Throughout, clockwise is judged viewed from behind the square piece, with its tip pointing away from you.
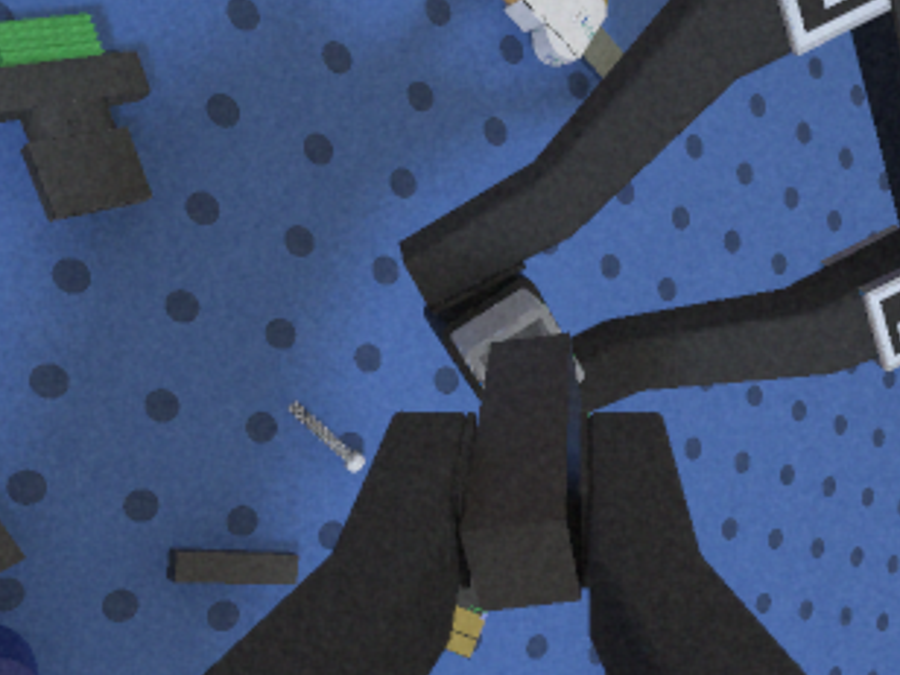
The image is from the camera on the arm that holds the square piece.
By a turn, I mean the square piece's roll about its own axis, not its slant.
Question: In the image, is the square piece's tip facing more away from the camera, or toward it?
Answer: away
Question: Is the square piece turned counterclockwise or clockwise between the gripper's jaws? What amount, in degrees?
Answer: 9° counterclockwise
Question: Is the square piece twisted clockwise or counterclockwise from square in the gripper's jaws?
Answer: counterclockwise
